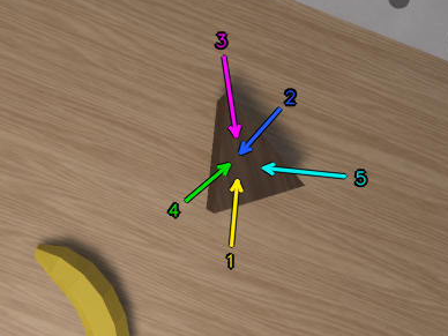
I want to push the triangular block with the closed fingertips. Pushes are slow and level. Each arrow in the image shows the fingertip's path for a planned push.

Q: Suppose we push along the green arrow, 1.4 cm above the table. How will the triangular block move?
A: It slides along with almost no turn.
